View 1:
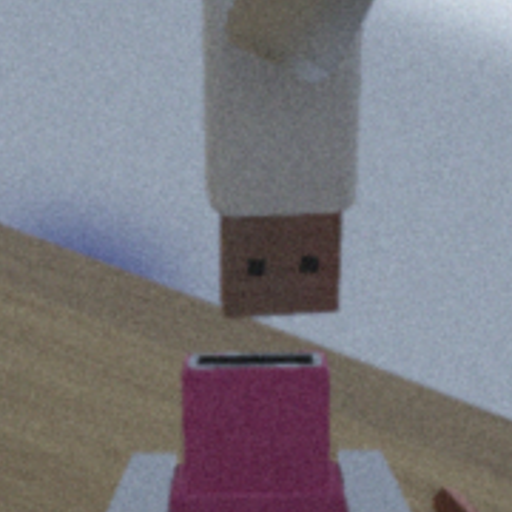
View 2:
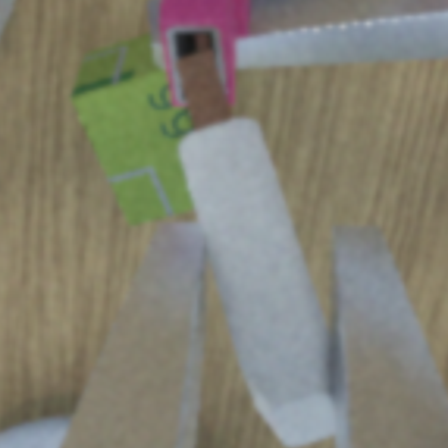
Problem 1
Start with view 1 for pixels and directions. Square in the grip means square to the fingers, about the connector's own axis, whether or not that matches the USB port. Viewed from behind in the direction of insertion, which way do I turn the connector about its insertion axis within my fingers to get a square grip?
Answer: Clockwise
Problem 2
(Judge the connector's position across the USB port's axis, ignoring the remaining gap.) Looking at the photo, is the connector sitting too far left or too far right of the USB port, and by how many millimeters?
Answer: Too far right, 2.6 mm
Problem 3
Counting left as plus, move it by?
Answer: 2.6 mm
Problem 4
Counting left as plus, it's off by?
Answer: -2.6 mm
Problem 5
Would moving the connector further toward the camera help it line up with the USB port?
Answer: No
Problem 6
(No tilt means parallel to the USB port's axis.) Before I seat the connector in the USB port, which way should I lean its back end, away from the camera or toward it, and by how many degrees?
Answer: Away from the camera, by 15 degrees.
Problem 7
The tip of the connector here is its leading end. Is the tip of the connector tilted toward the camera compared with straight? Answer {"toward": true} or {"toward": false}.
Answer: {"toward": false}
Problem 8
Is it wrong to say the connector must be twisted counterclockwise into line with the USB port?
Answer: Yes
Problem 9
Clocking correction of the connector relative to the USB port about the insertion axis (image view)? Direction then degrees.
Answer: CW 7 deg
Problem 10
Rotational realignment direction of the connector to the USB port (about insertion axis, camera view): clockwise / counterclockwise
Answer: clockwise
